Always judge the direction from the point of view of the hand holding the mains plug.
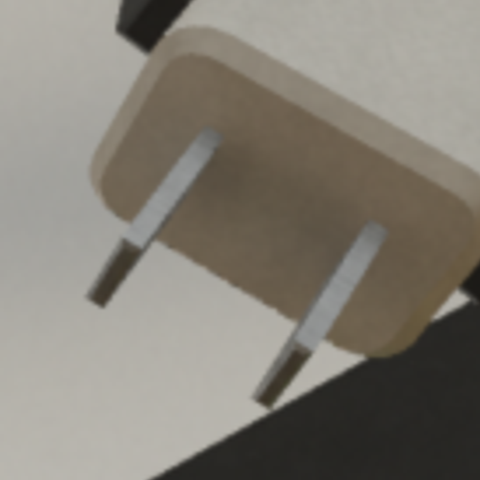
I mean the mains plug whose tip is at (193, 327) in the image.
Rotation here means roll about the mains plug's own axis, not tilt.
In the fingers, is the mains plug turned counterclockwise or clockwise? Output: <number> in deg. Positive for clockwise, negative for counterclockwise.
8
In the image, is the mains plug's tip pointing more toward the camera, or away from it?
toward
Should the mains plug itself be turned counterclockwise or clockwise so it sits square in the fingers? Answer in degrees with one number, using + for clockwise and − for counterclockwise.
-8
